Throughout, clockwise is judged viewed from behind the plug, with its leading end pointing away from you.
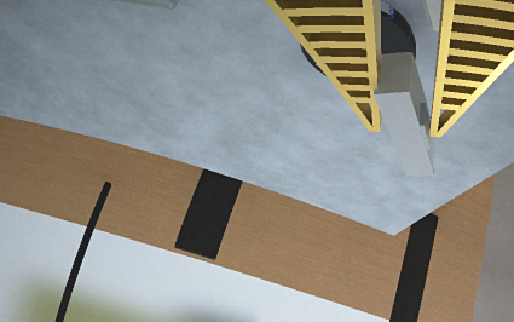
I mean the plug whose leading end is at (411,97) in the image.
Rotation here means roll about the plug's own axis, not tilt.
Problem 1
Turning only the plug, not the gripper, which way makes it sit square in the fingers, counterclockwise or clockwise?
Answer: Clockwise
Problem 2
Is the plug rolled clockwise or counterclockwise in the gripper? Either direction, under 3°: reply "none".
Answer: Counterclockwise
